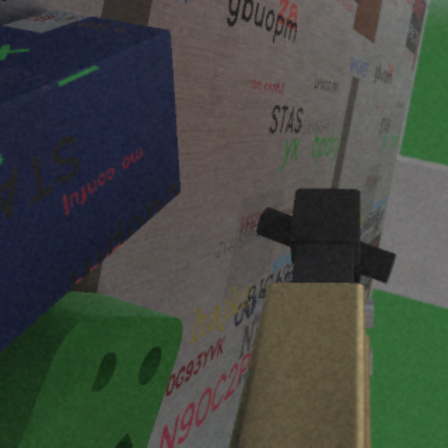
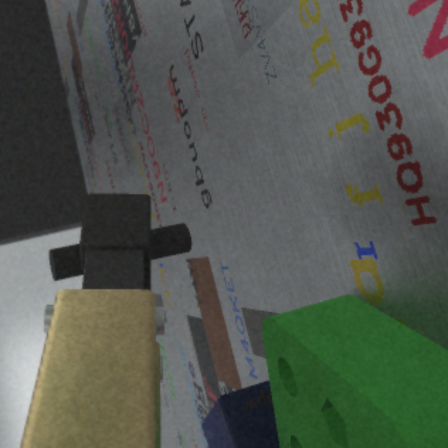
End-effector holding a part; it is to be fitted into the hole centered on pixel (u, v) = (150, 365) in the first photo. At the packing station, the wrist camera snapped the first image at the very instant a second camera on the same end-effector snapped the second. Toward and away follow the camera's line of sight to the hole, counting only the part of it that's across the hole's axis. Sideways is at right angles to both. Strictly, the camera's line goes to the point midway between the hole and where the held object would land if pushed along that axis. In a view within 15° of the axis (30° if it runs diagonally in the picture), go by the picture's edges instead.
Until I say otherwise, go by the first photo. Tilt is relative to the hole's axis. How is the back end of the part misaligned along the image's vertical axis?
Tilted down
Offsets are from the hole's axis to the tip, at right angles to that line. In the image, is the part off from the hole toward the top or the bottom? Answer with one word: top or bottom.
top
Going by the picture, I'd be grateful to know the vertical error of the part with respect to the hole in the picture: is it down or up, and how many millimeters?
Up, 35.4 mm
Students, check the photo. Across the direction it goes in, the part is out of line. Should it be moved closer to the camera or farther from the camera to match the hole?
Closer
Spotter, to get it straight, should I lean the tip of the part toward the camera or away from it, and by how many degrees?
Away from the camera, 4°
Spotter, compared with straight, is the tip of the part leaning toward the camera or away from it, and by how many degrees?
Toward the camera, 4°
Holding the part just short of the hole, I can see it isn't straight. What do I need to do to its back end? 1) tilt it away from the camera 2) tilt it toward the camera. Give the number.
2
